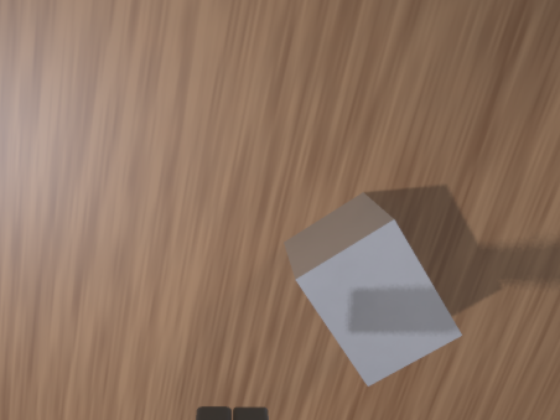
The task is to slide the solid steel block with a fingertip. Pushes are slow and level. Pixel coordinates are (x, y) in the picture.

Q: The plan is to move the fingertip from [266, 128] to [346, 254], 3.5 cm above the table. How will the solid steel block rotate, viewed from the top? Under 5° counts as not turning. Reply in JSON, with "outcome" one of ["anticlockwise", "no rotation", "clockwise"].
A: {"outcome": "no rotation"}

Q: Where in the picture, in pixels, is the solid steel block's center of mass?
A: [365, 284]

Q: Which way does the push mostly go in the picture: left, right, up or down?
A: down
